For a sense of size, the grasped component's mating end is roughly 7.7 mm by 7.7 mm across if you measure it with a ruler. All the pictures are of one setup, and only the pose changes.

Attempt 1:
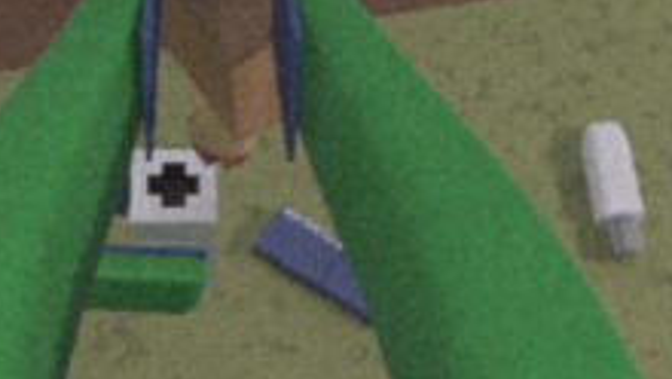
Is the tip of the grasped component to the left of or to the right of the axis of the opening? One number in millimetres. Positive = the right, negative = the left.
7
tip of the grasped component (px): (223, 147)
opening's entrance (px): (173, 184)
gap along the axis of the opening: 10 mm

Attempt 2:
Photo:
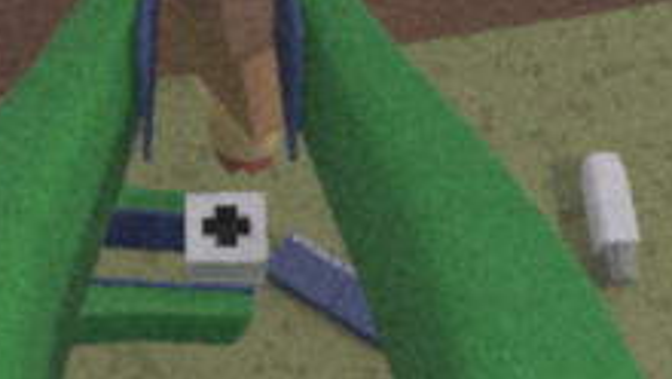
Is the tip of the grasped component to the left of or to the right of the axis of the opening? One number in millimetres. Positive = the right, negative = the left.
2
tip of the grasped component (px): (246, 153)
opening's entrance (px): (226, 226)
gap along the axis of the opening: 24 mm

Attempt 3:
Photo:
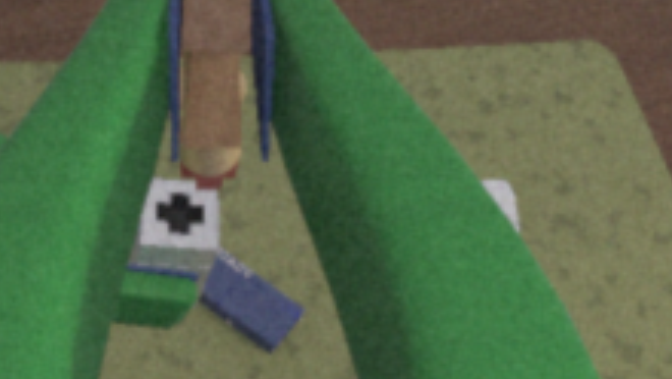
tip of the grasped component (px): (207, 169)
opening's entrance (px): (180, 213)
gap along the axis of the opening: 28 mm

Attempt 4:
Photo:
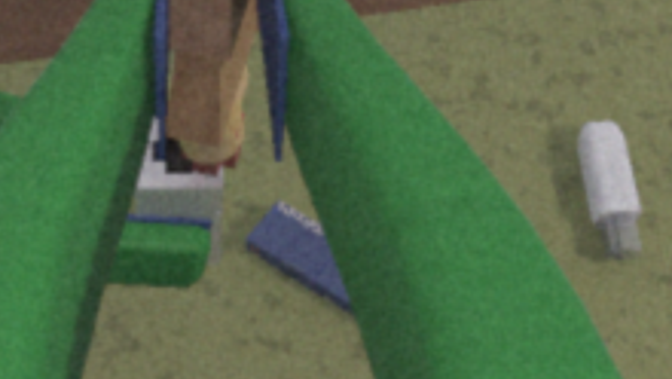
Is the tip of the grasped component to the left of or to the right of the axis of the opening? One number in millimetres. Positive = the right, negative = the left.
5
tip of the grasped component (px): (211, 153)
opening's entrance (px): (178, 151)
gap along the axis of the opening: 5 mm

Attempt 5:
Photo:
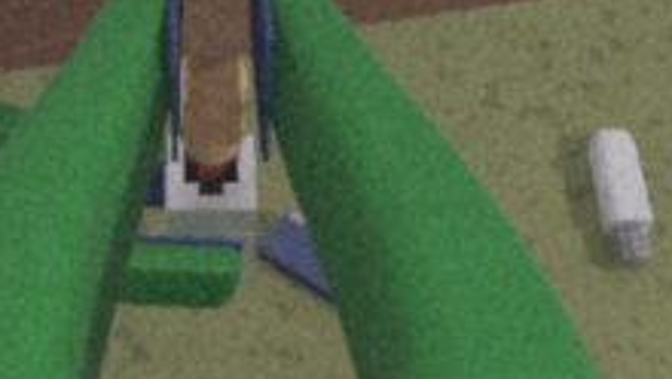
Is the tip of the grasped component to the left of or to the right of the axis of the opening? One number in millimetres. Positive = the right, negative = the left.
0
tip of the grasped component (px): (211, 153)
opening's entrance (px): (211, 172)
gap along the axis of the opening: 5 mm

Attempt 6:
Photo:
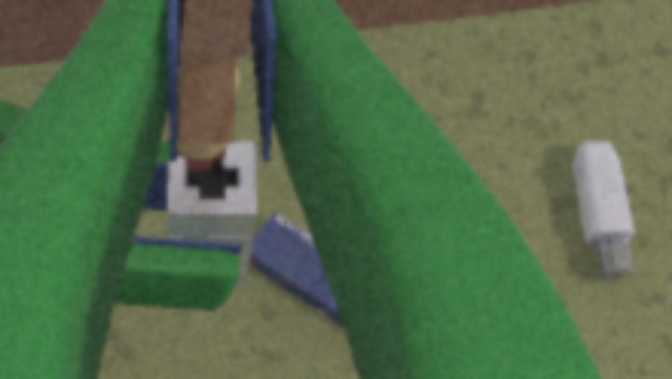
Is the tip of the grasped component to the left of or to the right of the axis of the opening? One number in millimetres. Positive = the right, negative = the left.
-2
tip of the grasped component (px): (197, 147)
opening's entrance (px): (212, 176)
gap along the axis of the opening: 7 mm

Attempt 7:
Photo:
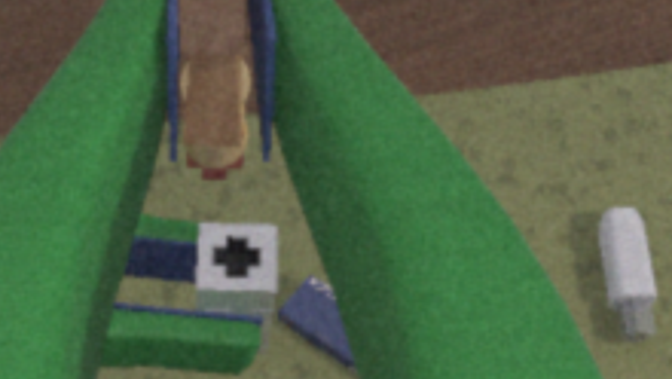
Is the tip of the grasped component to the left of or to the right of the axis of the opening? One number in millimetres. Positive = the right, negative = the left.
-4
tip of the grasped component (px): (215, 158)
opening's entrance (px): (237, 256)
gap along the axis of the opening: 29 mm

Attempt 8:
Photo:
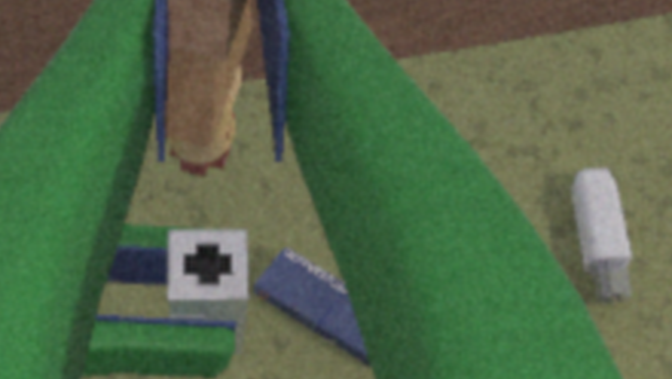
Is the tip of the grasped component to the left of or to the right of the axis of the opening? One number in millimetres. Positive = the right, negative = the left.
-1
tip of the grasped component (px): (200, 153)
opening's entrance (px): (208, 264)
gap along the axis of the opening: 29 mm
